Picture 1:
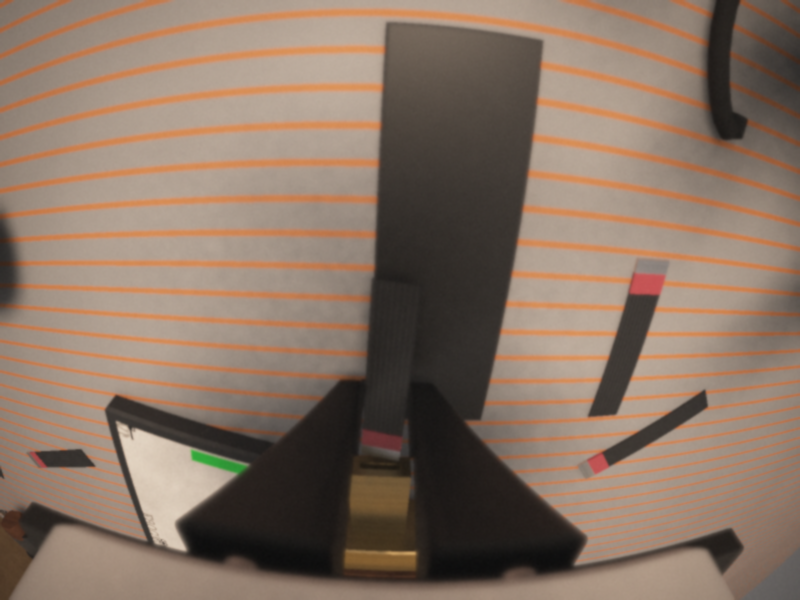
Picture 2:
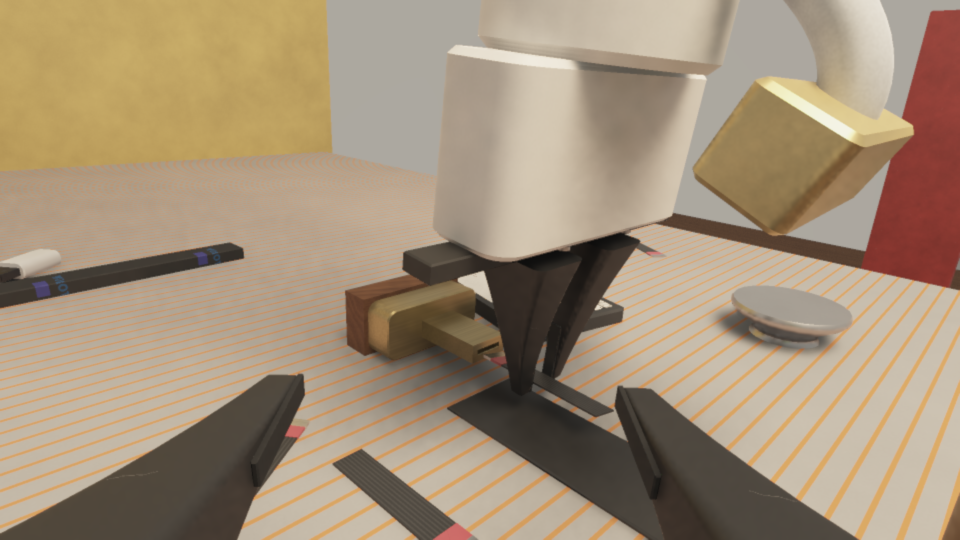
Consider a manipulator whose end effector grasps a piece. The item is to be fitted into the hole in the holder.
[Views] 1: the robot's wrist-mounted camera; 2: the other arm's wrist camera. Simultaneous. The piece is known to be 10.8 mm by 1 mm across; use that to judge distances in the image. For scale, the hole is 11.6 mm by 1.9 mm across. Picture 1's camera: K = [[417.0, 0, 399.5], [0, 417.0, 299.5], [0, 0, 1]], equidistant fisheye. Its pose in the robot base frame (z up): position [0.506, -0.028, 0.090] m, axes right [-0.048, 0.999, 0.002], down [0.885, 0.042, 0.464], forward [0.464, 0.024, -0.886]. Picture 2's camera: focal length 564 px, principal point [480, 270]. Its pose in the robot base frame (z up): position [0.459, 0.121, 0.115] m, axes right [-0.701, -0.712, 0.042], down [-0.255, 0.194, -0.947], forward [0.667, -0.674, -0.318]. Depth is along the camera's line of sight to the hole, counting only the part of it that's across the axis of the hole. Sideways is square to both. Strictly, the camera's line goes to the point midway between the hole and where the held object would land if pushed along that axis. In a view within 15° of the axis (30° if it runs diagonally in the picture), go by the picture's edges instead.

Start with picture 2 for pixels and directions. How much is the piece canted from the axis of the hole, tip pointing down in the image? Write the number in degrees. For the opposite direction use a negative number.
-1
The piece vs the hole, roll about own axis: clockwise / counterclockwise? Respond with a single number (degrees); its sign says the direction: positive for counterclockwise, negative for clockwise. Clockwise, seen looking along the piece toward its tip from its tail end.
-10
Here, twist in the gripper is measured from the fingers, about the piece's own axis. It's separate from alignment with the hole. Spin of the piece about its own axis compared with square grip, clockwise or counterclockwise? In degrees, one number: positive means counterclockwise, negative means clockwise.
-10
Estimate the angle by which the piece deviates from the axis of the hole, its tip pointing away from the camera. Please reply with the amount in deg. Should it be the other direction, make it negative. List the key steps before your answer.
Tip at [493, 354]
50 mm back along its center line: [594, 407]
If it were straight, that would be at [597, 406]
The difference has a component of 2.4 px toward the camera
At about 1.34 px/mm, that's 2.4 / 1.34 = 1.8 mm
Its tail end leans asin(1.8 / 50) = 2° that way, so its tip points away from the camera
=> 2
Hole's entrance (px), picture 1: [380, 466]
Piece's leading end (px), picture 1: [380, 456]
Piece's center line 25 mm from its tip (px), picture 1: [386, 390]
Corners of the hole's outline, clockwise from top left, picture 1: [359, 462], [400, 464], [400, 469], [359, 467]
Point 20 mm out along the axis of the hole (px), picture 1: [381, 416]
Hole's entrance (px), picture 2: [488, 348]
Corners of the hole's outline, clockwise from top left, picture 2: [478, 350], [498, 342], [498, 346], [478, 354]
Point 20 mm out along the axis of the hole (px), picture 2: [525, 366]
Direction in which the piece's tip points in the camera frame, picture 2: [-0.67, -0.26, 0.70]
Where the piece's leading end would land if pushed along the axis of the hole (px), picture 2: [488, 351]
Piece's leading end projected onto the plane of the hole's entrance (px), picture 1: [380, 462]
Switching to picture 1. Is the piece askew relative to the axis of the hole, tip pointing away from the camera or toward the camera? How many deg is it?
0 degrees
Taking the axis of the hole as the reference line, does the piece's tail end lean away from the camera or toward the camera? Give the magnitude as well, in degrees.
0 degrees
